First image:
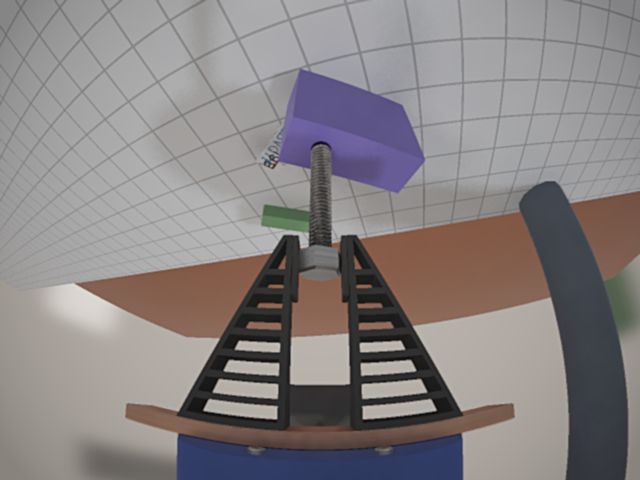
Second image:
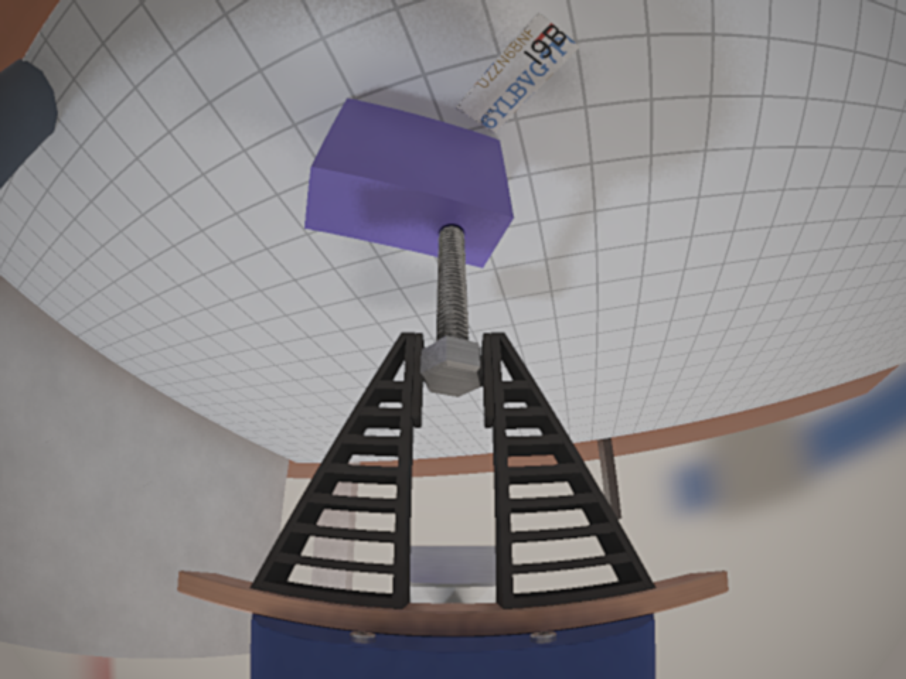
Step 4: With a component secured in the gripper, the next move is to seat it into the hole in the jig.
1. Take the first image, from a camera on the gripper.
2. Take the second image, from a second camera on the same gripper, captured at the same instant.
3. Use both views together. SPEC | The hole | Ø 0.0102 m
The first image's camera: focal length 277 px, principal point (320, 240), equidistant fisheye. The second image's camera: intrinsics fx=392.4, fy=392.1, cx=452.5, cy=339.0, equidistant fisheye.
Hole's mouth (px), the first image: (321, 148)
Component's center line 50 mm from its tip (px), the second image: (452, 339)
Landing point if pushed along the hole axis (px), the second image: (451, 233)
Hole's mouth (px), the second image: (451, 233)

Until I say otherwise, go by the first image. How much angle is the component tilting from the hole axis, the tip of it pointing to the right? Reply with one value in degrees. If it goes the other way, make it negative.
1

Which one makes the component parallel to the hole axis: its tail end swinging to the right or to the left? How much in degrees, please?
Right, 1°
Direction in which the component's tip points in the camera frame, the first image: [0.01, -0.90, 0.43]
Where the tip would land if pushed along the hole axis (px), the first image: (321, 148)

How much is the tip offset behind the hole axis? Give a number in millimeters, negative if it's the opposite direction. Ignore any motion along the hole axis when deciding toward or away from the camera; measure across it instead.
-0.1

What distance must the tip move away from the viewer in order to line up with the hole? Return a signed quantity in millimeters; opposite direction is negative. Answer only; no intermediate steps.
0.1

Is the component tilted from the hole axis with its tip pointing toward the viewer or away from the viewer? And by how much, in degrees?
Toward, 7°

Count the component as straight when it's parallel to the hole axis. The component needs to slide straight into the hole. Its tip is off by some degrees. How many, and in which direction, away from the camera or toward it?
7 degrees, toward the camera.
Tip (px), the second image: (451, 236)
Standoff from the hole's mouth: 1.7 mm
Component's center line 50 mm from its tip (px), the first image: (320, 240)
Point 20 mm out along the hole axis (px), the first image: (321, 176)

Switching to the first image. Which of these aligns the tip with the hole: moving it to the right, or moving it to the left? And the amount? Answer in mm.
Left, 0.1 mm
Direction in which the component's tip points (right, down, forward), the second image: [-0.01, -0.77, 0.63]
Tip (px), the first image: (321, 150)
